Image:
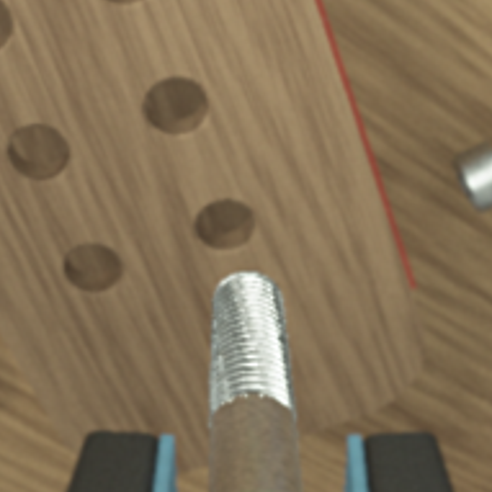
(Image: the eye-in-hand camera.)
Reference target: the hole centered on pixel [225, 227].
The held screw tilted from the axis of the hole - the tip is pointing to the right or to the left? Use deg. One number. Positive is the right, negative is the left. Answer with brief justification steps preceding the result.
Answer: Tip at (247, 300)
30 mm back along its center line: (254, 468)
If it were straight, that would be at (287, 487)
The difference has a component of 28.1 px to the left
At about 11.68 px/mm, that's 28.1 / 11.68 = 2.4 mm
Its rear end leans asin(2.4 / 30) = 5° that way, so its tip points to the right
Answer: +5
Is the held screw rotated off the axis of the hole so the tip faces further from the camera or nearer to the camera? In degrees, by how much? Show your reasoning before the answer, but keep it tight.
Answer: Tip at (247, 300)
30 mm back along its center line: (254, 468)
If it were straight, that would be at (287, 487)
The difference has a component of 22.7 px nearer to the camera
At about 7.8 px/mm, that's 22.7 / 7.8 = 2.9 mm
Its rear end leans asin(2.9 / 30) = 6° that way, so its tip points further from the camera
Answer: further, 6 degrees
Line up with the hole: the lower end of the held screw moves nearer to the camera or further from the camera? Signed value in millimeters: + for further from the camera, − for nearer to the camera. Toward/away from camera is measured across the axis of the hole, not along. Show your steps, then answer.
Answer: Tip at (247, 300), hole at (225, 227)
Gap along the axis ≈ 37.2 mm
Pushed straight in, it lands at (217, 153)
Its miss has a component of 74.3 px nearer to the camera
Scale that way ≈ 5.96 px/mm
Offset = 74.3 / 5.96 = 12.5 mm
Answer: +12.5
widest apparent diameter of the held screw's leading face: 69 px
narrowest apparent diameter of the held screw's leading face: 58 px
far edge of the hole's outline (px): (230, 251)
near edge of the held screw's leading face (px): (242, 271)
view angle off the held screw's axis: 30 degrees
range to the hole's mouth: 15.7 cm
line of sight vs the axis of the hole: 31 degrees
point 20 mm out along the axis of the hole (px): (240, 303)
